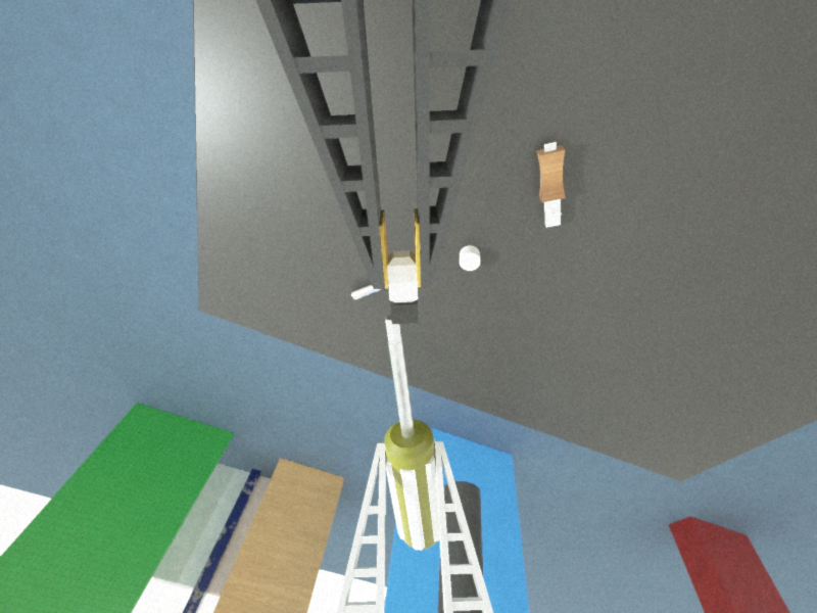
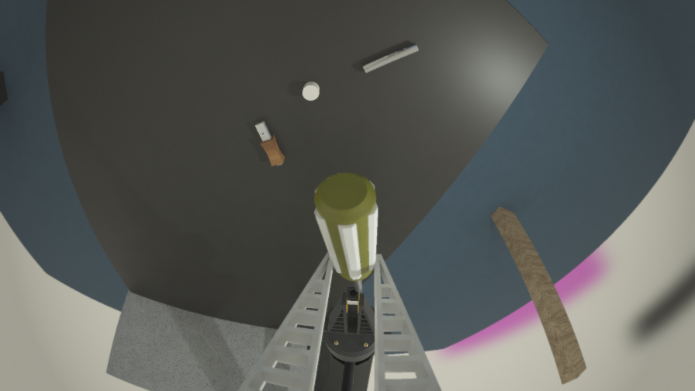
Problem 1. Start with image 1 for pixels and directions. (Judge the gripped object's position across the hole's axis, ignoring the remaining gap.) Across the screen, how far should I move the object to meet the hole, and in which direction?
4.7 mm to the right

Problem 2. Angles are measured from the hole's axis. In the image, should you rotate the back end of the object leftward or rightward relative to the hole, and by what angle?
Leftward, 3°

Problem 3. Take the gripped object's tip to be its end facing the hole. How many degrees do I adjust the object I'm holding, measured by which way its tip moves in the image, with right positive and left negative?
3°

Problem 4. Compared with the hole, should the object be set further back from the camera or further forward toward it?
Further forward
